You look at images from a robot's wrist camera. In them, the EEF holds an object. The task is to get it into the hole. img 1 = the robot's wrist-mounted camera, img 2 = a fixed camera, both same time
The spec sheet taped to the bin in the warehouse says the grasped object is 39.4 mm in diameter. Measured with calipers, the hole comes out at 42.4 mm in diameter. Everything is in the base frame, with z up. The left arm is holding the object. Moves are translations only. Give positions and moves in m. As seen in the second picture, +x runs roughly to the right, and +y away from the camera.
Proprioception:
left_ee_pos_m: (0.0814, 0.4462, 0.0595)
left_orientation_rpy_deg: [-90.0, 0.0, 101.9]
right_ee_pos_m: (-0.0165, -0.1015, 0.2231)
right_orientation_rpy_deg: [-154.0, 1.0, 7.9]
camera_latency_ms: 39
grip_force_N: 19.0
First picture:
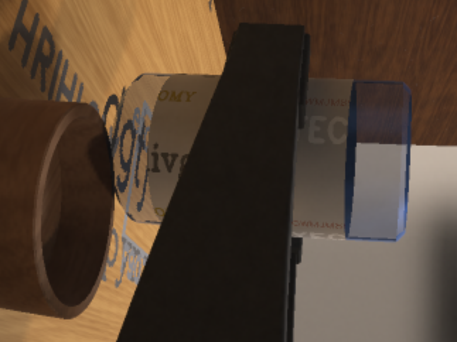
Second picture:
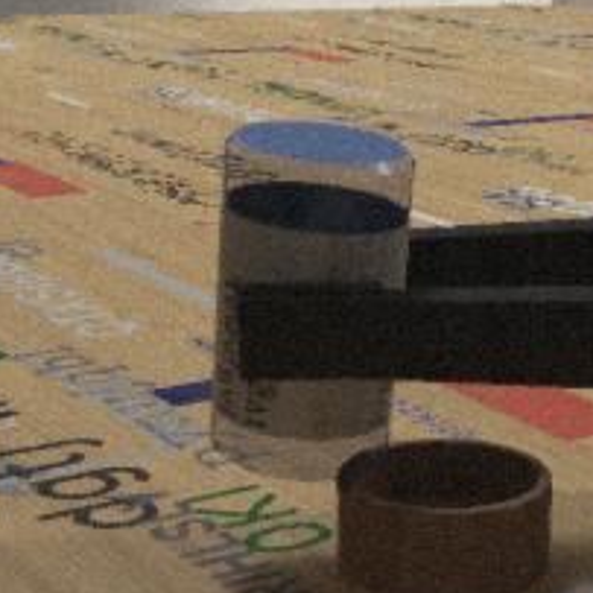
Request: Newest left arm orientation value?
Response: [-90.0, 0.0, 101.9]
